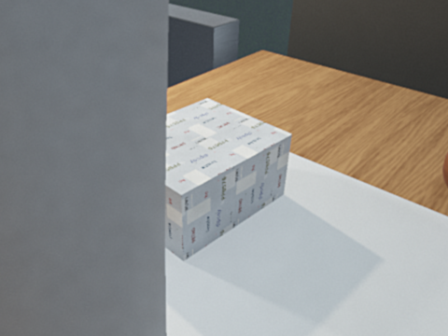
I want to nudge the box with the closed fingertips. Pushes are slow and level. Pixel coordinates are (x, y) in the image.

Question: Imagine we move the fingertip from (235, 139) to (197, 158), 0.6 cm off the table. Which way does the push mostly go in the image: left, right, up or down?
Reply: left

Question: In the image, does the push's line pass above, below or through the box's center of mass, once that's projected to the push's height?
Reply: Above it

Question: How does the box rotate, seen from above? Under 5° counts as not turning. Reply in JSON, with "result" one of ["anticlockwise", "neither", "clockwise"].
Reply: {"result": "anticlockwise"}
